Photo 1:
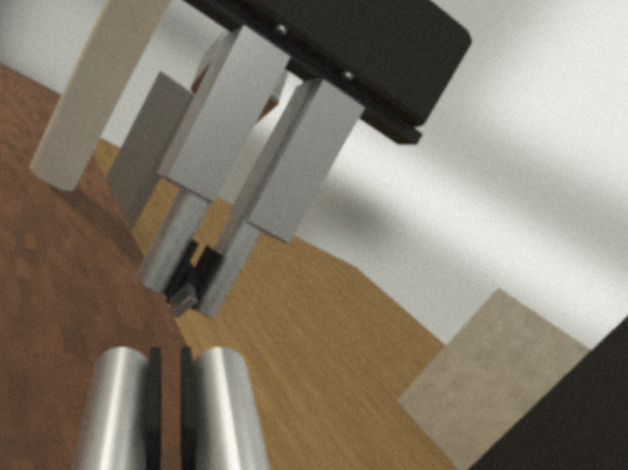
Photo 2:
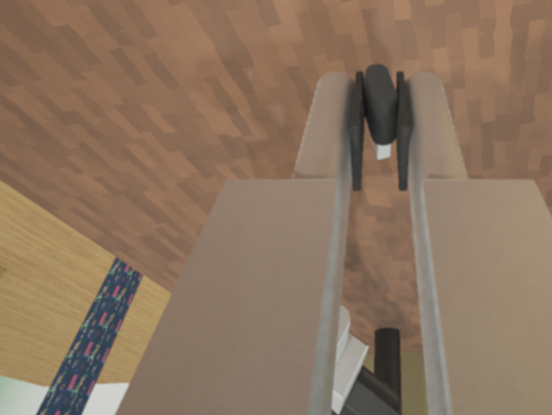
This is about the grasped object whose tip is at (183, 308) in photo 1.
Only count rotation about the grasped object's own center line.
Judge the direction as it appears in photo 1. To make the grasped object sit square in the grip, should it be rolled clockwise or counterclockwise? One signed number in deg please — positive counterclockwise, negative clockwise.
+15.6
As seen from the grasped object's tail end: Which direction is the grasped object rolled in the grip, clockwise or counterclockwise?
Counterclockwise
